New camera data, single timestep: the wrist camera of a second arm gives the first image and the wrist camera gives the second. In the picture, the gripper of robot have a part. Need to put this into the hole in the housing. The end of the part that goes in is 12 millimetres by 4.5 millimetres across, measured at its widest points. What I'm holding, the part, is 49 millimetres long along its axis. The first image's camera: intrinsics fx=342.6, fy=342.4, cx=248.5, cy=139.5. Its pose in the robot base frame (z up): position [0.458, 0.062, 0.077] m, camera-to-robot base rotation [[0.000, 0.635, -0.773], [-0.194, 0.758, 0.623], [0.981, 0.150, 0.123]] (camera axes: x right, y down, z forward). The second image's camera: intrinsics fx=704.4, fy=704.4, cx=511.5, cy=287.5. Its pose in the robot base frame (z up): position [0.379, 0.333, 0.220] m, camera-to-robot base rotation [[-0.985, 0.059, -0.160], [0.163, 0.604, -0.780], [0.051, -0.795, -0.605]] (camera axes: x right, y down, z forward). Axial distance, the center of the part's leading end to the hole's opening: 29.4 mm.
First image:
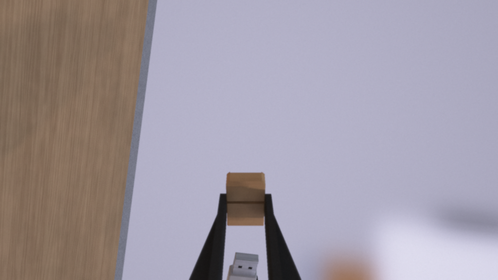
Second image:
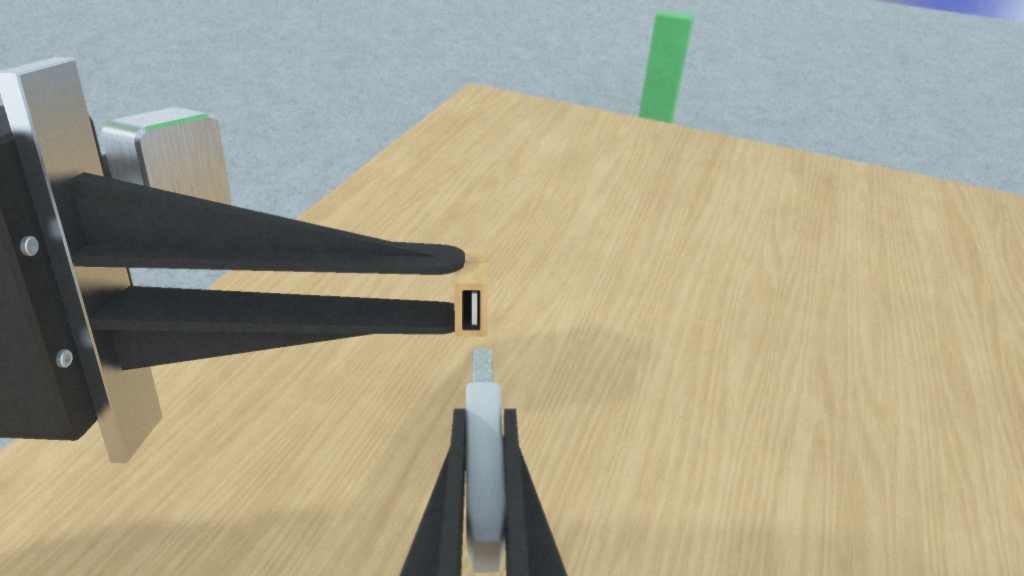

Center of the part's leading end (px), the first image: (247, 256)
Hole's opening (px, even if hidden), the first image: (245, 218)
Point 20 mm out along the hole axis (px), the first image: (245, 248)
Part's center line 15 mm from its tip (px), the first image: (242, 274)
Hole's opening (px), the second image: (471, 310)
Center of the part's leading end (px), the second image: (482, 367)
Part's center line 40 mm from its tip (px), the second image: (485, 513)
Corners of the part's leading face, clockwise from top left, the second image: (472, 348), (492, 348), (491, 386), (472, 386)
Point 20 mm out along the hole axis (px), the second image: (469, 349)
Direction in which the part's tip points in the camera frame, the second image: [-0.05, -0.59, 0.80]
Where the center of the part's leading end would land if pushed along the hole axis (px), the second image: (483, 307)
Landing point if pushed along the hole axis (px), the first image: (247, 213)

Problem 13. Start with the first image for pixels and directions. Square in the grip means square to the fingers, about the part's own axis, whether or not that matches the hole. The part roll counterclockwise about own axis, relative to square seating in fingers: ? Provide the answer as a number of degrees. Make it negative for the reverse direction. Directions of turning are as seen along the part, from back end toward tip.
0

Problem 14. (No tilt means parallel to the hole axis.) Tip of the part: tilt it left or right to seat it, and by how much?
Left by 9°

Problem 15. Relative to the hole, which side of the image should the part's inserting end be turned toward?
Left

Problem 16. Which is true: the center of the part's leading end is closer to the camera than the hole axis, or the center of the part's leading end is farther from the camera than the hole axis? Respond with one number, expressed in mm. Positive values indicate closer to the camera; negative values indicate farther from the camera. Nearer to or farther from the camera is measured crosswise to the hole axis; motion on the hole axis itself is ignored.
-3.2

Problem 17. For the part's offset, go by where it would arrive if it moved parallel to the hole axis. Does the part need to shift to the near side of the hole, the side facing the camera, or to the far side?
near

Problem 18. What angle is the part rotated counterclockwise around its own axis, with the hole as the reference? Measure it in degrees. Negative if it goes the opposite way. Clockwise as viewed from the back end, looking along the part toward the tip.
0
